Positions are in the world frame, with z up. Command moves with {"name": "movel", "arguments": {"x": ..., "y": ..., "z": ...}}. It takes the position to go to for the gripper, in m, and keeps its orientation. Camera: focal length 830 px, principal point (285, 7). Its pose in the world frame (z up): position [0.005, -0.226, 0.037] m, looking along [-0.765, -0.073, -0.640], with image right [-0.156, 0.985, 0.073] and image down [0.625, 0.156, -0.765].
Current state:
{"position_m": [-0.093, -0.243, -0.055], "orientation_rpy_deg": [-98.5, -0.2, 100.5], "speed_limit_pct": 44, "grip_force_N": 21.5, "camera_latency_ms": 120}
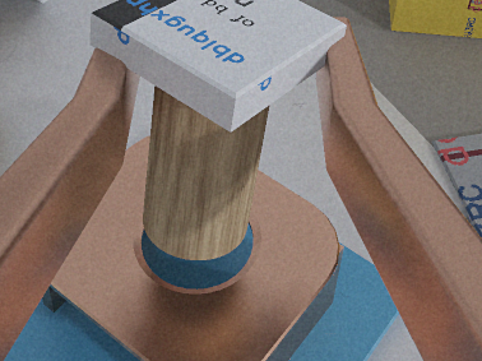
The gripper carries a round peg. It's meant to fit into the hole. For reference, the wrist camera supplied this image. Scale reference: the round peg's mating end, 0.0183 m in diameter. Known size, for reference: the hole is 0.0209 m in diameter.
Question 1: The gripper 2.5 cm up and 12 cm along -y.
{"name": "movel", "arguments": {"x": -0.093, "y": -0.363, "z": -0.030}}
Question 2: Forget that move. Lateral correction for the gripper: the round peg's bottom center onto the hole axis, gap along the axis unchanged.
{"name": "movel", "arguments": {"x": -0.097, "y": -0.243, "z": -0.055}}
